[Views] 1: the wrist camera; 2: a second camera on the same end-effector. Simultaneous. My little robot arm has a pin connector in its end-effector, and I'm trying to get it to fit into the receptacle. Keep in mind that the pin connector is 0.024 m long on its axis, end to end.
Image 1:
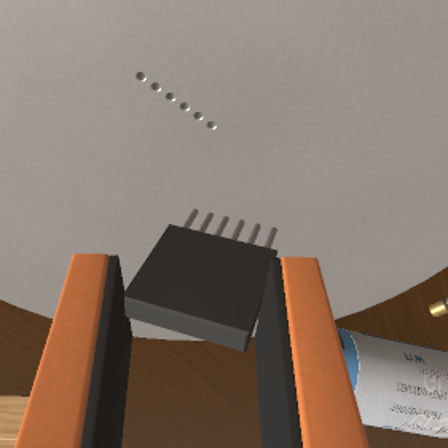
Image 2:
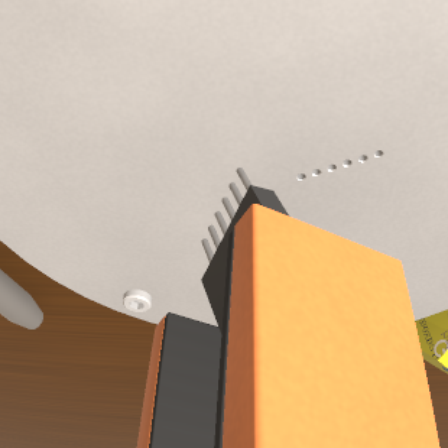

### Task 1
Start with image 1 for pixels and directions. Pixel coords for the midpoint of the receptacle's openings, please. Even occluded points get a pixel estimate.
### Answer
[177, 102]
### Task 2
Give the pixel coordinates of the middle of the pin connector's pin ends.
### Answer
[234, 220]
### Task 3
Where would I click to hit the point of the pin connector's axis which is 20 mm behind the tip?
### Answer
[192, 304]
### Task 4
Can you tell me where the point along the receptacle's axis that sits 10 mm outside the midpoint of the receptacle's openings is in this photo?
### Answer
[172, 147]
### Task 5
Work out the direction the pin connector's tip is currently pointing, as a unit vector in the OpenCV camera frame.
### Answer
[0.34, -0.58, 0.74]
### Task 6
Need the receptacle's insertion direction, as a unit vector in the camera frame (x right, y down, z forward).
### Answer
[0.06, -0.78, 0.62]
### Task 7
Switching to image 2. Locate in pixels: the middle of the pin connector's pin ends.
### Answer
[221, 207]
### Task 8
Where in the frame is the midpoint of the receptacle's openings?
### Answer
[339, 165]
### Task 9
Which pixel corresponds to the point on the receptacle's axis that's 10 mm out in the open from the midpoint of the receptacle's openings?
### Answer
[346, 212]
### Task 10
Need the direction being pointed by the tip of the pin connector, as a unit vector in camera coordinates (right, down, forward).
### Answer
[-0.32, -0.63, 0.71]
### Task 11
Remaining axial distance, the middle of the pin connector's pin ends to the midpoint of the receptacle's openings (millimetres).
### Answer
8.4 mm
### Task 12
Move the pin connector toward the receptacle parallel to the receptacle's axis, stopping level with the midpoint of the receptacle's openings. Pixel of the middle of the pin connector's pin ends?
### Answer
[224, 168]
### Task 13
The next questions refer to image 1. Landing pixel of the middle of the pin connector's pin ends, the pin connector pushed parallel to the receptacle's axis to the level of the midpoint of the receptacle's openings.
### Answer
[233, 182]
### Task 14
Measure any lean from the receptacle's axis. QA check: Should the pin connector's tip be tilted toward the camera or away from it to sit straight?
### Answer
The tip should be tilted 13° toward the camera.
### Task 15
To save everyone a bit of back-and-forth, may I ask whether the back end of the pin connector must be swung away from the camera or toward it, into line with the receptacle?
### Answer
Away
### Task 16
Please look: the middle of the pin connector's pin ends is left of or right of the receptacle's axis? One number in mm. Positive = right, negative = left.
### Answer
+9.1
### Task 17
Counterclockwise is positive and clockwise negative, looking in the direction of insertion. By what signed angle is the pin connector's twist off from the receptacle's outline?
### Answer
+38°
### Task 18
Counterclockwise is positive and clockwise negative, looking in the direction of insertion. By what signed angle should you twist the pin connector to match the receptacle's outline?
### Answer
-38°
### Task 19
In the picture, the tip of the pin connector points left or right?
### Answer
right
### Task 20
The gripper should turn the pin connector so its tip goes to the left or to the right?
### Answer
So the tip goes to the left.
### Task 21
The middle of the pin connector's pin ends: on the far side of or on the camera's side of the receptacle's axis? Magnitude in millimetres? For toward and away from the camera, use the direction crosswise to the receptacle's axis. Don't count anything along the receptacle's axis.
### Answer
far side, 15.3 mm
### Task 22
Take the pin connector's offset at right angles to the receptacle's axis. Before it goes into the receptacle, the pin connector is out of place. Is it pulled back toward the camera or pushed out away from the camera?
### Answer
Pushed out
